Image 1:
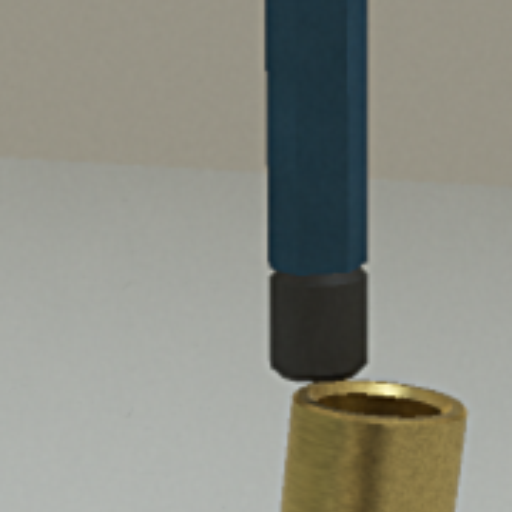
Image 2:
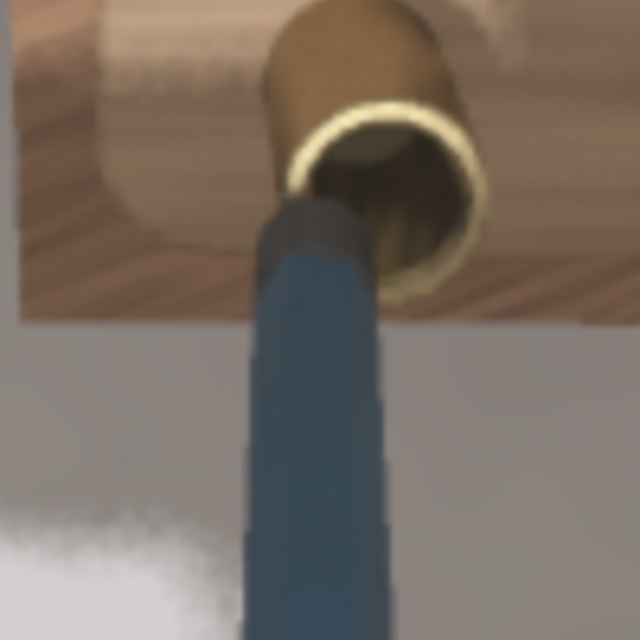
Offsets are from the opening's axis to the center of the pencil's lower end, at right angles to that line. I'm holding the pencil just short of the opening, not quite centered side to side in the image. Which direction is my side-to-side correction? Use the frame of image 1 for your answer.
Rightward.
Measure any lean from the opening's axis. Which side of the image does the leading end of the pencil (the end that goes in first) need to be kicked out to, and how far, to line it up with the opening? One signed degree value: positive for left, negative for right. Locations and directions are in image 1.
6°
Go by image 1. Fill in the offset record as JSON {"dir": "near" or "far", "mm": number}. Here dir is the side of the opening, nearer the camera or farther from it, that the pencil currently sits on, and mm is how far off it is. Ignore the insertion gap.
{"dir": "far", "mm": 2.2}
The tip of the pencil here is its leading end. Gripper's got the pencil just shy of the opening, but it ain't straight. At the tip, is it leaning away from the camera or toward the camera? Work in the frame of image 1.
Away
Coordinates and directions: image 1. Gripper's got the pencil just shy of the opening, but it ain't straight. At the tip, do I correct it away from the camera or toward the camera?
Toward
